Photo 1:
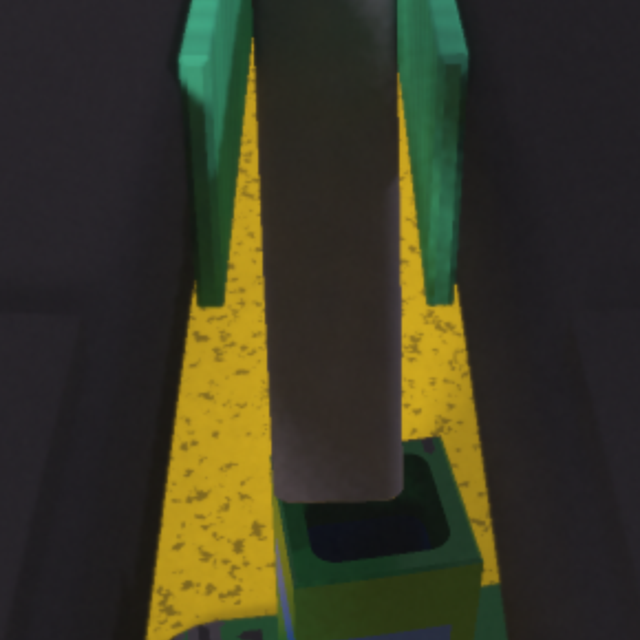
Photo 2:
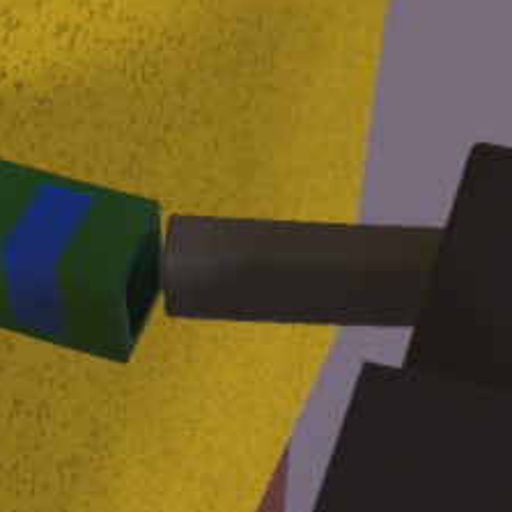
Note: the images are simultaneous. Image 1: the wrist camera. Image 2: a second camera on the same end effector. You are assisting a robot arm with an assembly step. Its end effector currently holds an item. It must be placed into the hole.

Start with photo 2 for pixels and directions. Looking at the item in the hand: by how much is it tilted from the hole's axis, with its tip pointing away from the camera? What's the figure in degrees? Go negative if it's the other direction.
-11

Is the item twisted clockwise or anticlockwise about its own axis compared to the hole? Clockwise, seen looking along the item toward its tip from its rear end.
clockwise

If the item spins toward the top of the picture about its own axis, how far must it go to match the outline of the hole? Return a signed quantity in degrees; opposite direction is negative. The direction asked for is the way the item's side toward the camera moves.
-9
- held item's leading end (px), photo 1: [337, 473]
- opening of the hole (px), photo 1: [372, 505]
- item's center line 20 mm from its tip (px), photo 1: [332, 285]
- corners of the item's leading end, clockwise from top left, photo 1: [284, 448], [390, 445], [395, 500], [280, 503]
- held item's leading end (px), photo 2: [166, 265]
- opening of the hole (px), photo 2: [143, 283]
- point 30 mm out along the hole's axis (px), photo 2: [335, 330]
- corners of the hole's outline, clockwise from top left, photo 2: [155, 221], [161, 283], [131, 344], [124, 283]
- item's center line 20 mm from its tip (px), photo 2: [299, 272]
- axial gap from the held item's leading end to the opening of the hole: 3.2 mm
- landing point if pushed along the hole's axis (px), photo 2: [146, 260]
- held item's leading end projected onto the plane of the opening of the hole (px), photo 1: [337, 495]

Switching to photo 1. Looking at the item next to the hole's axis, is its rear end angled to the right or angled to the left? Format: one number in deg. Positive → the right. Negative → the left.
-2

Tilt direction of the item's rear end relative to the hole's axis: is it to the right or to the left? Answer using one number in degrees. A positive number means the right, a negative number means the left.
-2

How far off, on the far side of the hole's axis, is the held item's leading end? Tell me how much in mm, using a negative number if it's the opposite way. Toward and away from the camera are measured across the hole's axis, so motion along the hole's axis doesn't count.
1.4

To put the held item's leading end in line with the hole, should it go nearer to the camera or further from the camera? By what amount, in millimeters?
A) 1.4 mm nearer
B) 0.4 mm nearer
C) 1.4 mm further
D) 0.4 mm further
A
